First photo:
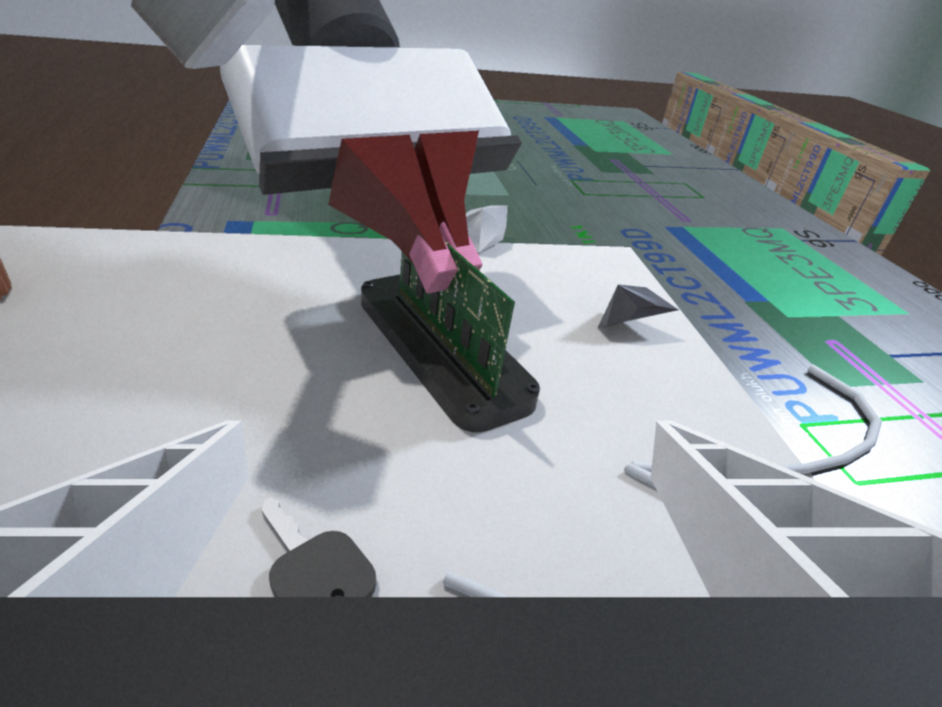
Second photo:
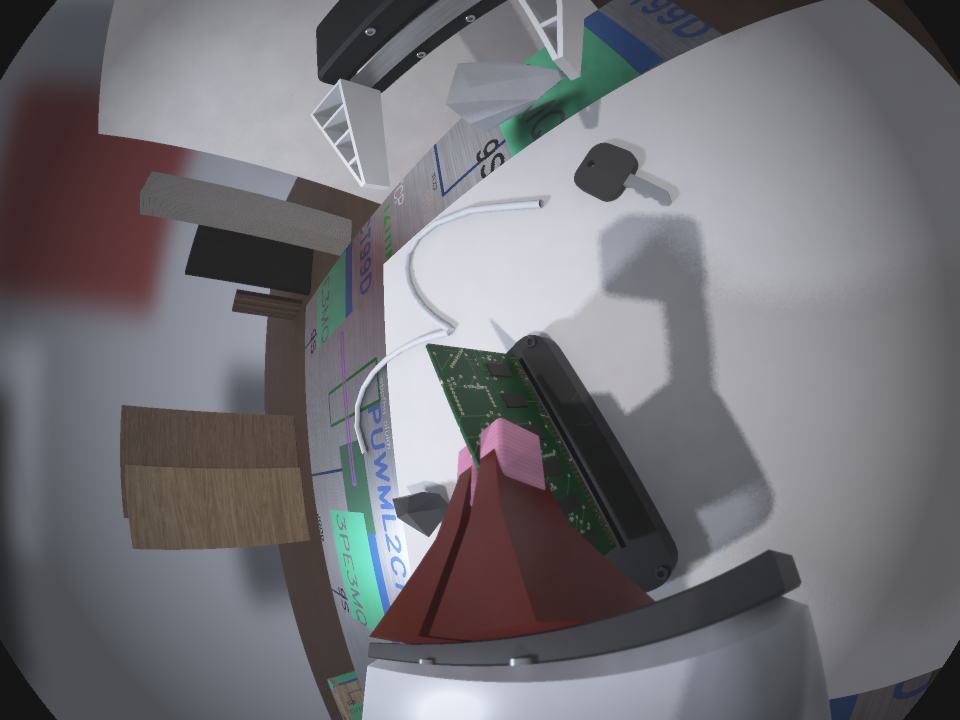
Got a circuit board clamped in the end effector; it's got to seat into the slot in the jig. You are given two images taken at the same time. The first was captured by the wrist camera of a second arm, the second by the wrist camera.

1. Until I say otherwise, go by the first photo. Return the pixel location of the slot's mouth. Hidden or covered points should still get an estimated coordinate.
[437, 342]
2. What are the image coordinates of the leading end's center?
[442, 339]
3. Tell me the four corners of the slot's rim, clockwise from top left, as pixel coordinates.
[395, 298], [399, 297], [489, 397], [484, 398]
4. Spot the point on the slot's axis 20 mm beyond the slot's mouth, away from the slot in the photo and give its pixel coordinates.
[440, 305]
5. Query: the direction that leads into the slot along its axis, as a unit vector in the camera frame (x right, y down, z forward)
[-0.10, 0.80, 0.59]
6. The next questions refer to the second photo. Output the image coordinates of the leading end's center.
[562, 444]
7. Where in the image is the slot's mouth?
[570, 447]
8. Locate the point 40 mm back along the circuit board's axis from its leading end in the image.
[487, 458]
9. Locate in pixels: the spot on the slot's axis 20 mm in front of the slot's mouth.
[540, 454]
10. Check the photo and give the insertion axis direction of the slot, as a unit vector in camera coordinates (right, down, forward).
[0.71, 0.09, 0.70]
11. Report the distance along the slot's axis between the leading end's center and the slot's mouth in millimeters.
3.1 mm
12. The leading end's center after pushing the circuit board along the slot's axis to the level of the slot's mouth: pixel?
[566, 443]
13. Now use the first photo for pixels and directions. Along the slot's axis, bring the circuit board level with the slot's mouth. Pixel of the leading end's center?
[441, 344]
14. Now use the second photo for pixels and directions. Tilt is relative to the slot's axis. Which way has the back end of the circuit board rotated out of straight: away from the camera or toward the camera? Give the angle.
Away from the camera, 2°
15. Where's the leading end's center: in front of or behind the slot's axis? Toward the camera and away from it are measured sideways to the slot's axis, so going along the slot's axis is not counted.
behind
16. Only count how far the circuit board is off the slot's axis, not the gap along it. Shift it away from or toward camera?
Toward
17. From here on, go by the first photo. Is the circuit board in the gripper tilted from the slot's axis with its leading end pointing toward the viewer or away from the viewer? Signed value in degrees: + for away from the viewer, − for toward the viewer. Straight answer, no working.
-1
